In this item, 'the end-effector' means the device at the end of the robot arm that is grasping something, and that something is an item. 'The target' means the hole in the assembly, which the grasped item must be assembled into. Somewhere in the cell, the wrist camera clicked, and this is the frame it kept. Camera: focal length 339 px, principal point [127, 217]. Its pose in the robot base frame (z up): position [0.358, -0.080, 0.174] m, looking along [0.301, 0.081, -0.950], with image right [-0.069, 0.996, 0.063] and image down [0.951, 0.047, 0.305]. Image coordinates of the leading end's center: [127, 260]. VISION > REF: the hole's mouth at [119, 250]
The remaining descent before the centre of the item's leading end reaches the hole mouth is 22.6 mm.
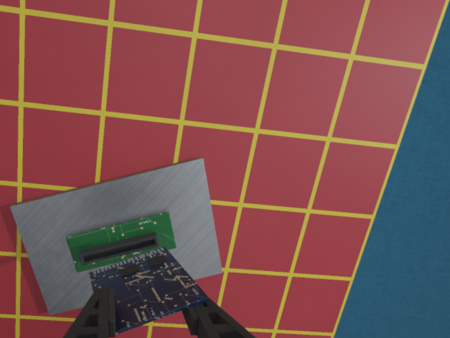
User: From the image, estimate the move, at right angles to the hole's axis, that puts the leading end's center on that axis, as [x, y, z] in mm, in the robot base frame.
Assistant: [4.6, -3.2, 0.0]

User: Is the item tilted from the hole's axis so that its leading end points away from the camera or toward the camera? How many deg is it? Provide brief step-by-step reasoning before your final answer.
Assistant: Leading end at [127, 260]
50 mm back along its center line: [155, 313]
If it were straight, that would be at [136, 318]
The difference has a component of 1.5 px toward the camera
At about 2.33 px/mm, that's 1.5 / 2.33 = 0.6 mm
Its rear end leans asin(0.6 / 50) = 1° that way, so its leading end points away from the camera
Final answer: Away, 1°

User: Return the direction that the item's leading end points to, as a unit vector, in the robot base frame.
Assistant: [0.04, -0.14, -0.99]

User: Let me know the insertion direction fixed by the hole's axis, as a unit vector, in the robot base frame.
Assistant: [0.00, 0.00, -1.00]

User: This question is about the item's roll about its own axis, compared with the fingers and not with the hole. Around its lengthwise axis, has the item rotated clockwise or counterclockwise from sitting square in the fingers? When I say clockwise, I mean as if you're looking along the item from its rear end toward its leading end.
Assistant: Counterclockwise

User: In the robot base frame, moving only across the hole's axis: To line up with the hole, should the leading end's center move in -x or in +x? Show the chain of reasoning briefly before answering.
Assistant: Move right ≈ -3.9 mm, along [-0.18, 0.98, 0.00]
Move away from the camera ≈ 3.9 mm, along [0.98, 0.18, 0.00]
x: -3.9 × -0.18 + 3.9 × 0.98 = 4.5 mm
Final answer: +x

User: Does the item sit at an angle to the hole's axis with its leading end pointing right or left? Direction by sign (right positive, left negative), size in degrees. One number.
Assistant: -8

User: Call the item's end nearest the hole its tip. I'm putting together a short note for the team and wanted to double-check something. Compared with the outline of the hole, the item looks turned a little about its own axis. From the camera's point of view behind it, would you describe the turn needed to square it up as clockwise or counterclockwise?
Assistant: Clockwise

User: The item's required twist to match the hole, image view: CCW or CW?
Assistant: CW

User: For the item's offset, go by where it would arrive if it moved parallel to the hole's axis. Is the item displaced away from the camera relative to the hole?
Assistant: No

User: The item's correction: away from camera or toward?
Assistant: Away from the camera.
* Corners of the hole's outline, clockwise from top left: [82, 257], [154, 239], [155, 244], [84, 262]
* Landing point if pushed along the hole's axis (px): [125, 243]
